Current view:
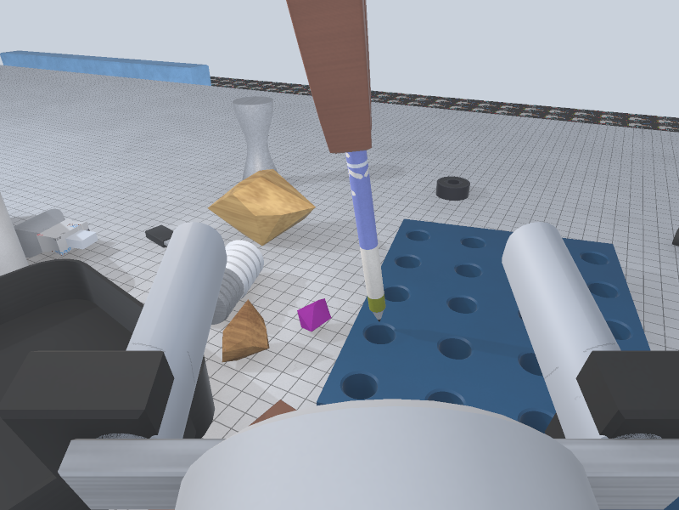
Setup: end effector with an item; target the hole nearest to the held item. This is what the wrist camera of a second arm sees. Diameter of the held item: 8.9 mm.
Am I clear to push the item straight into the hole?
Not yet. Swing the item's top 7° right and 9° away from the camera, pivoting on its leading end. Shift the item 4.7 mm toward the camera. Then guide it straight in.
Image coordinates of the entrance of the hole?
(380, 333)
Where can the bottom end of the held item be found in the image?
(379, 321)
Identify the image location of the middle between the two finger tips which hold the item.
(352, 141)
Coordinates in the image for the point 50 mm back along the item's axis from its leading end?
(369, 248)
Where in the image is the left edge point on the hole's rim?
(364, 332)
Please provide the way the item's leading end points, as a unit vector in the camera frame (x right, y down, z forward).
[0.15, 0.78, 0.61]
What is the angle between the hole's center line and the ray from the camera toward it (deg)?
51°
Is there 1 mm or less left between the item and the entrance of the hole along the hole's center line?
No
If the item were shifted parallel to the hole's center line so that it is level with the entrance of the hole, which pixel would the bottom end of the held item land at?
(379, 327)
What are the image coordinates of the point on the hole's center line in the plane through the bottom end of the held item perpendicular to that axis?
(380, 326)
